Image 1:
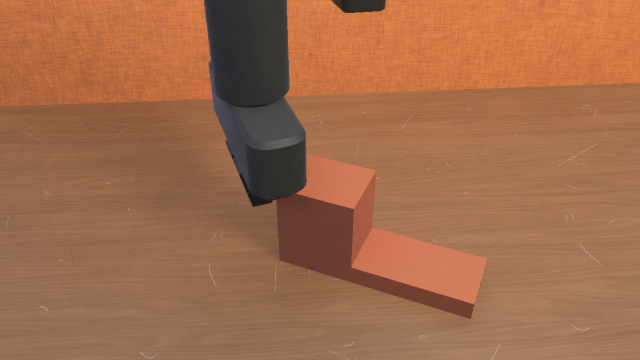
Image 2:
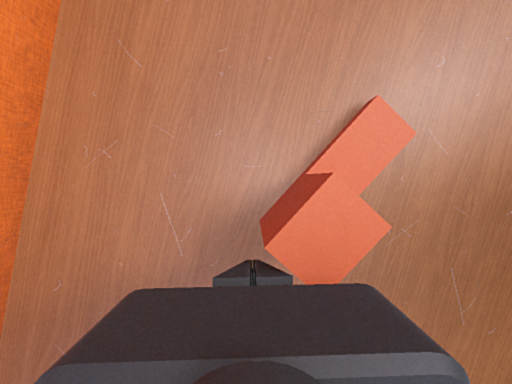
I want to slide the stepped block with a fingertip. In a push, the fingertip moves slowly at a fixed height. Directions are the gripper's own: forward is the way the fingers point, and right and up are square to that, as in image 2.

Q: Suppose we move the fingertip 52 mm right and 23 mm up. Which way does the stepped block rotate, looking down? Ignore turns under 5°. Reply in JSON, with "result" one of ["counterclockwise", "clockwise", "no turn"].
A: {"result": "counterclockwise"}

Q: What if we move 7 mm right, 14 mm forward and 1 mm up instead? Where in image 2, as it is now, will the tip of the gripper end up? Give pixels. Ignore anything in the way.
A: [260, 259]
